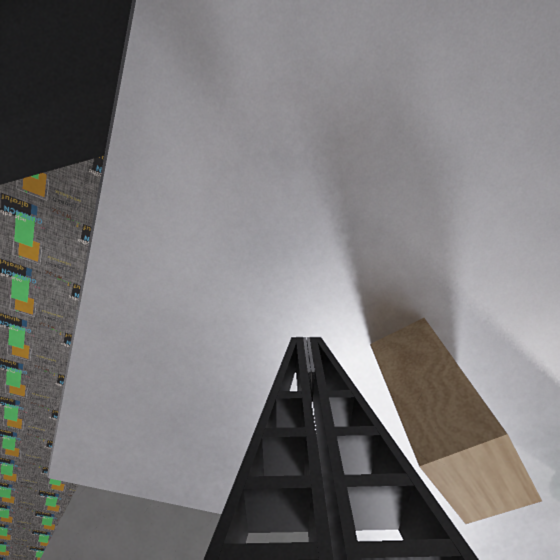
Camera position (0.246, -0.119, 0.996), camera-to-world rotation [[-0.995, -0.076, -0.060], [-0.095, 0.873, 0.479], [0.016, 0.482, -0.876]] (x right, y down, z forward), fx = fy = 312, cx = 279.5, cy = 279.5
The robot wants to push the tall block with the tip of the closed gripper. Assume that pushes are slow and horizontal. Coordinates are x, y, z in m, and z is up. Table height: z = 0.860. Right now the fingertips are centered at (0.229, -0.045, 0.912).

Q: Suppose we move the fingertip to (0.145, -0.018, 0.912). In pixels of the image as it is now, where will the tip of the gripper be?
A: (499, 415)

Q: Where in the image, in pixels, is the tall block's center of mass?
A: (442, 411)

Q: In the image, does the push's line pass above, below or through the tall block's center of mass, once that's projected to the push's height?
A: Above it

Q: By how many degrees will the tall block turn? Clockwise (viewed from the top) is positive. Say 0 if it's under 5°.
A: 38

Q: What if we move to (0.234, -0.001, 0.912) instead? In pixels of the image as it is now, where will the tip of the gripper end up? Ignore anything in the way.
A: (279, 431)

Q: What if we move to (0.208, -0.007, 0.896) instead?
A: (336, 395)
